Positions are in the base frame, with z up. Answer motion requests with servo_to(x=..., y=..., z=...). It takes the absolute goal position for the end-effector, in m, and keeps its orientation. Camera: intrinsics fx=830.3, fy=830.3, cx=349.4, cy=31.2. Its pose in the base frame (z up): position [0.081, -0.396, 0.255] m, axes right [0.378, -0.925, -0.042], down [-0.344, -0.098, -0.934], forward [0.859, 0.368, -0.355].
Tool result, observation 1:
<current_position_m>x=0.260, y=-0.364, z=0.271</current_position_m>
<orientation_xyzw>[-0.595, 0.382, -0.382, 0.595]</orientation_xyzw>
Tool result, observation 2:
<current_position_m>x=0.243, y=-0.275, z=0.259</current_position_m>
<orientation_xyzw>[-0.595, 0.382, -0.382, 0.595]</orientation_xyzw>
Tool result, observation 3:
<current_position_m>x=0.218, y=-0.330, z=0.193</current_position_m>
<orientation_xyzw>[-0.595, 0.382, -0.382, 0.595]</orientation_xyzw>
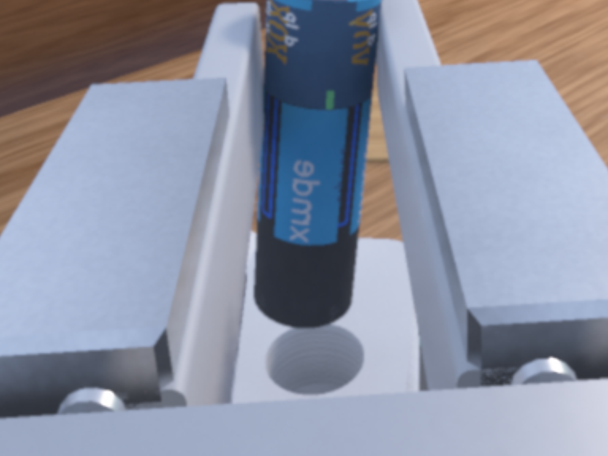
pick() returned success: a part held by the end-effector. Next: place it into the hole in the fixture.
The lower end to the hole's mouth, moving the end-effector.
servo_to(x=0.222, y=-0.329, z=0.173)
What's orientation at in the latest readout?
[-0.595, 0.382, -0.382, 0.595]
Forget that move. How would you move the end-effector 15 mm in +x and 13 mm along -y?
servo_to(x=0.233, y=-0.343, z=0.193)
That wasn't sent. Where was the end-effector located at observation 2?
x=0.243, y=-0.275, z=0.259
